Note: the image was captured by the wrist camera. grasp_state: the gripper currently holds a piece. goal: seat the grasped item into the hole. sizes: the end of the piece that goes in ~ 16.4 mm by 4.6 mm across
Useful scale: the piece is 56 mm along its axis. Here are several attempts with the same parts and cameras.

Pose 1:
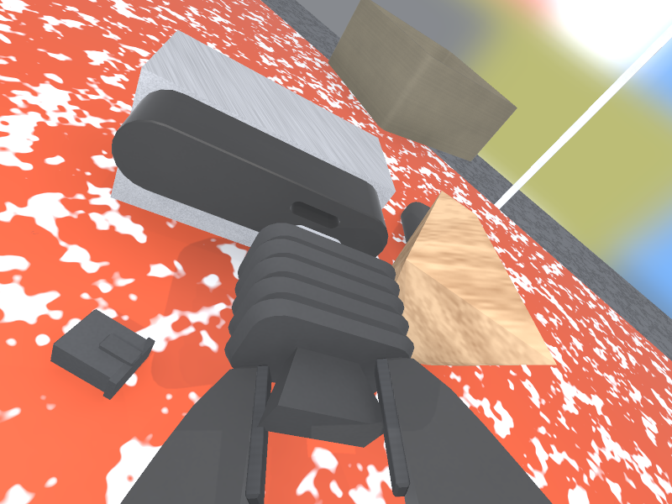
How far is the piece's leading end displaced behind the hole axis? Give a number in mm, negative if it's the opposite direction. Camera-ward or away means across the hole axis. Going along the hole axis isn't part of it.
0.0
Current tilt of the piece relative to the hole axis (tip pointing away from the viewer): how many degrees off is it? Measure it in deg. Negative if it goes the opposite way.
0
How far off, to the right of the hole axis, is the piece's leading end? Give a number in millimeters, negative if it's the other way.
0.0
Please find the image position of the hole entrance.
[315, 215]
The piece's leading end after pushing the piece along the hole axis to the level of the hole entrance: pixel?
[315, 215]
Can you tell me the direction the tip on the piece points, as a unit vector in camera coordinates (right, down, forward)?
[-0.07, -0.67, 0.74]

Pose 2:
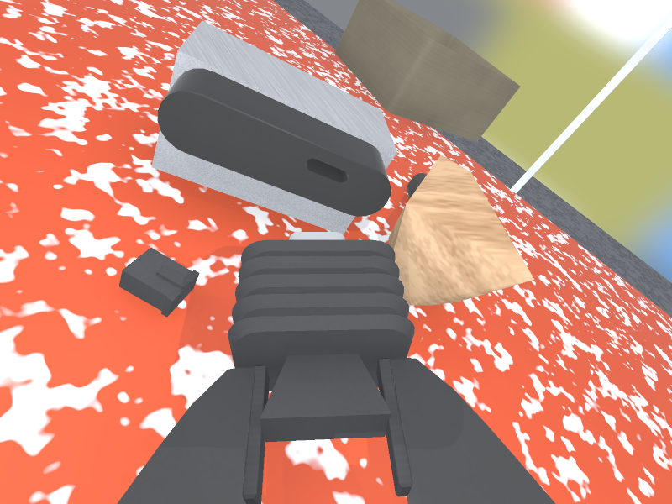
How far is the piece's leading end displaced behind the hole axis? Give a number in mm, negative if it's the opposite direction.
-0.4
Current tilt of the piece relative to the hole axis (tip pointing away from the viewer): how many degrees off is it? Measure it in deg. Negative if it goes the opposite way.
0
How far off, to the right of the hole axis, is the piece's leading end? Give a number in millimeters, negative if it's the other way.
-4.8
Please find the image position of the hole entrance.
[327, 170]
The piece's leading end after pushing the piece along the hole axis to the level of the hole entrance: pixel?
[314, 170]
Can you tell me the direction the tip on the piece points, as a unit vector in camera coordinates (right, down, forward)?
[-0.07, -0.67, 0.74]

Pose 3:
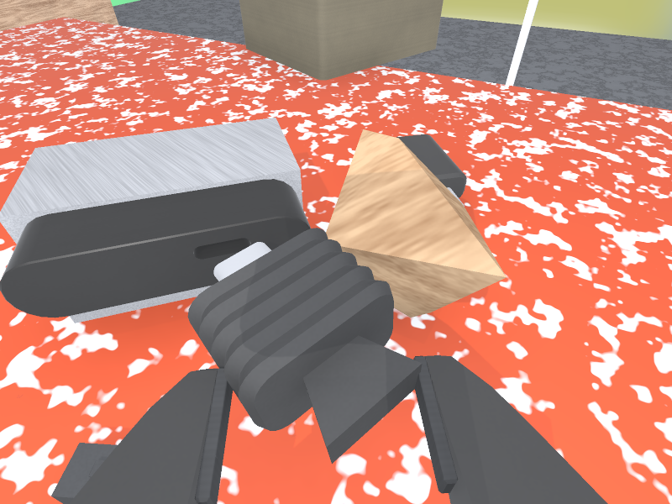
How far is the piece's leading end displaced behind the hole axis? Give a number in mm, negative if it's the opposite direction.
-4.2
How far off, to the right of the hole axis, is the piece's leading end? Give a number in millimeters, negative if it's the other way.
4.2
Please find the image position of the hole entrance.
[222, 248]
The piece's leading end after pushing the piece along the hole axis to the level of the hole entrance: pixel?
[235, 235]
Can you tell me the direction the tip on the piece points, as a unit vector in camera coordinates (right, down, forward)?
[-0.62, -0.53, 0.58]

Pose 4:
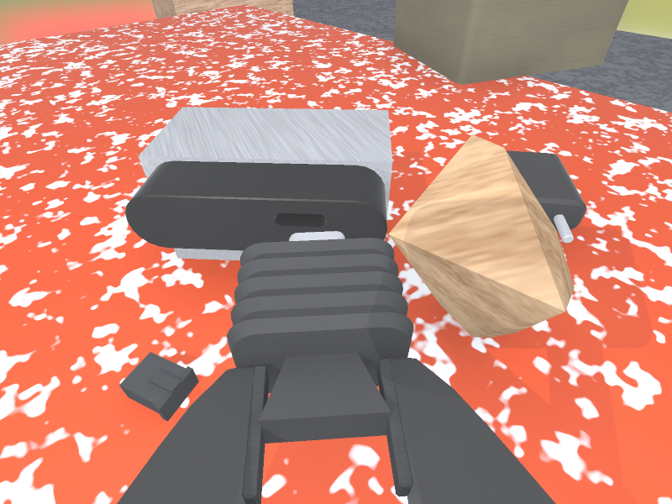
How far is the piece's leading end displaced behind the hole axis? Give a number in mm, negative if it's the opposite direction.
-3.9
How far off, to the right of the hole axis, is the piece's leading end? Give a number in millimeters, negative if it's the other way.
6.1
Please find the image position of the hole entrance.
[300, 220]
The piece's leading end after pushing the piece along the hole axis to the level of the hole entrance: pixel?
[320, 214]
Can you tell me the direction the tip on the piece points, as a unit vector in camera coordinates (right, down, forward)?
[-0.07, -0.67, 0.74]

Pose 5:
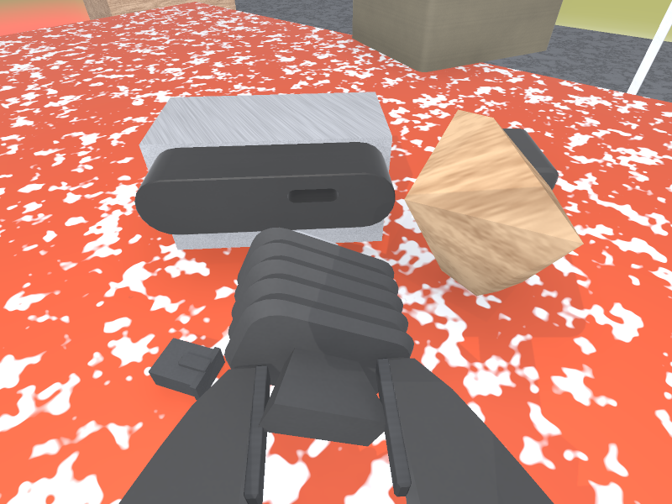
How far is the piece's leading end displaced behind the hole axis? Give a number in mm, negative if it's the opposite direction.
2.3
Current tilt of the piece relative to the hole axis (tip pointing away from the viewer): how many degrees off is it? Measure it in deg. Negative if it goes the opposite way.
2
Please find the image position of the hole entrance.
[313, 195]
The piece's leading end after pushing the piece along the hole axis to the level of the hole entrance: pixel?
[313, 201]
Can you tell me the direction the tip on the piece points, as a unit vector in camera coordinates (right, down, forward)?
[-0.08, -0.64, 0.77]

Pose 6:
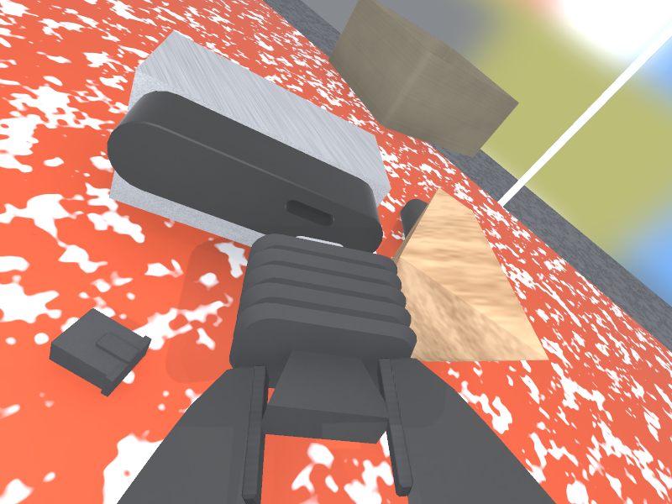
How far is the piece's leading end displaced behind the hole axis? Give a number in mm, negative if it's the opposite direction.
2.8
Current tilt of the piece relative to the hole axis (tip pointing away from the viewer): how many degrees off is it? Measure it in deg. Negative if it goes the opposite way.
4
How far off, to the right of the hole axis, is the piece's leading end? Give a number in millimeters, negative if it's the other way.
2.3
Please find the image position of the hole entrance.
[309, 213]
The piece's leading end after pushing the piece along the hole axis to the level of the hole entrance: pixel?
[317, 220]
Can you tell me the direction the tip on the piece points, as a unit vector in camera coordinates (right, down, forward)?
[-0.06, -0.62, 0.79]

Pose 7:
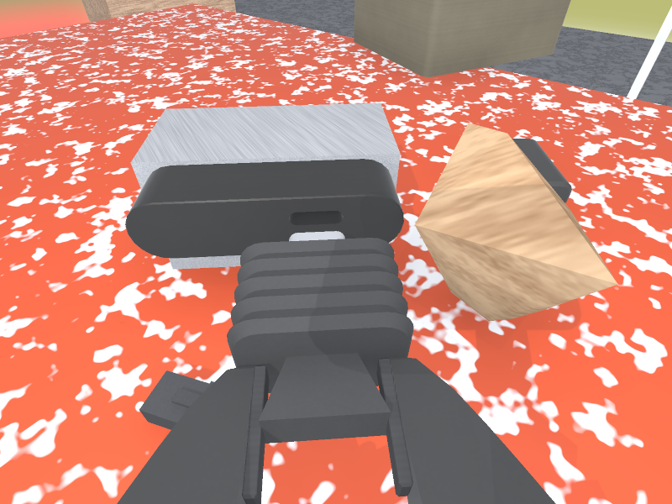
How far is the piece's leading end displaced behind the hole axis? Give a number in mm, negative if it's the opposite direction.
0.0
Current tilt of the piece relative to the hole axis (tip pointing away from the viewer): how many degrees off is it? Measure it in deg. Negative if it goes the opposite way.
0
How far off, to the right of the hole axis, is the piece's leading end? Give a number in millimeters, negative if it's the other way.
0.0
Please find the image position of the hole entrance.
[316, 218]
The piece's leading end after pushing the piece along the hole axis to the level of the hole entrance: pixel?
[316, 218]
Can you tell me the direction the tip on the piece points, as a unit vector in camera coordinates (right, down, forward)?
[-0.07, -0.67, 0.74]
